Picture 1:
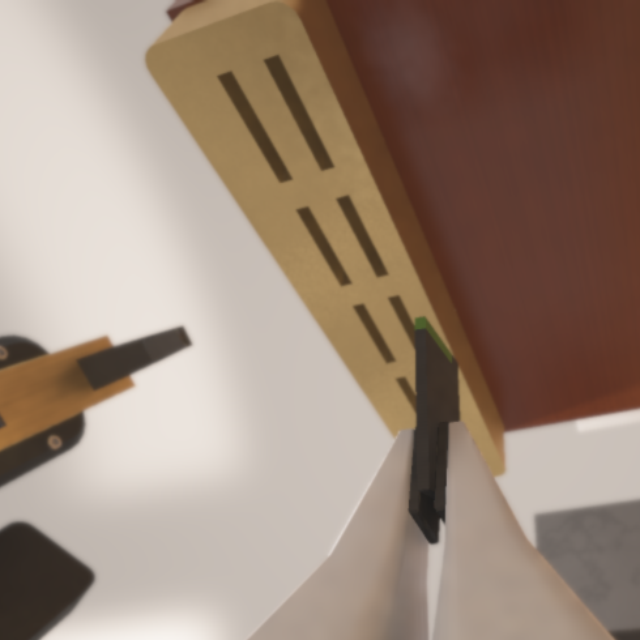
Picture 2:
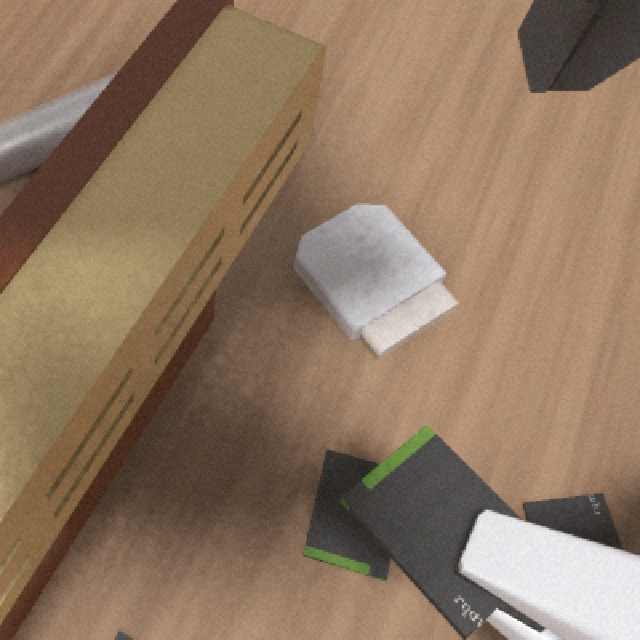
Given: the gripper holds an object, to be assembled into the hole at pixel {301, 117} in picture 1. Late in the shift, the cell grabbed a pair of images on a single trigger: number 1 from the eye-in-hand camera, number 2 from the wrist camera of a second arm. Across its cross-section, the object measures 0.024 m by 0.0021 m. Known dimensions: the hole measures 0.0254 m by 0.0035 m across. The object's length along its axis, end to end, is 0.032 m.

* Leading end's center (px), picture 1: (438, 341)
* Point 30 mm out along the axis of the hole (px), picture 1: (271, 191)
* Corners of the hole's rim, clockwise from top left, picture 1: (263, 59), (278, 54), (335, 167), (321, 171)
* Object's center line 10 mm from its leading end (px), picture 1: (439, 388)
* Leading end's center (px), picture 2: (384, 461)
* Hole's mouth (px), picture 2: (269, 186)
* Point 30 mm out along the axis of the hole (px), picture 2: (402, 250)
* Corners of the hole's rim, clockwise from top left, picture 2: (297, 139), (296, 149), (239, 236), (240, 227)
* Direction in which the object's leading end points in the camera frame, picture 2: [-0.62, -0.61, 0.50]
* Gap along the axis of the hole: 44.5 mm
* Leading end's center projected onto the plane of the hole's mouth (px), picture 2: (189, 355)
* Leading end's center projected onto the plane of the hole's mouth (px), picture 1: (444, 216)
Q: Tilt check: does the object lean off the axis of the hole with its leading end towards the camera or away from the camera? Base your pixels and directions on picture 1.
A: Towards
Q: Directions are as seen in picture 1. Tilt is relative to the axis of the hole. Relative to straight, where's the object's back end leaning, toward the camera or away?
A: It's leaning away from the camera.
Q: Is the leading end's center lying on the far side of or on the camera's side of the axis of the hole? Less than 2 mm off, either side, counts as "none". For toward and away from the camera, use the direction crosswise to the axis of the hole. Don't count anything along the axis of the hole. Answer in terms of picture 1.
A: Far side
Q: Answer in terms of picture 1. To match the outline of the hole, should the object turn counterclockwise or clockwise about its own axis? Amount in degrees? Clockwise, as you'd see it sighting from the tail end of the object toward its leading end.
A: 3 deg counterclockwise
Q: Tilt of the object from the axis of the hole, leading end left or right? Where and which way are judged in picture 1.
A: Left
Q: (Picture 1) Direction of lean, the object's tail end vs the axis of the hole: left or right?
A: Right
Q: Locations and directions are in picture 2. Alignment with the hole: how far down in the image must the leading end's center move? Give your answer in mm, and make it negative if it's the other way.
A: -39.0
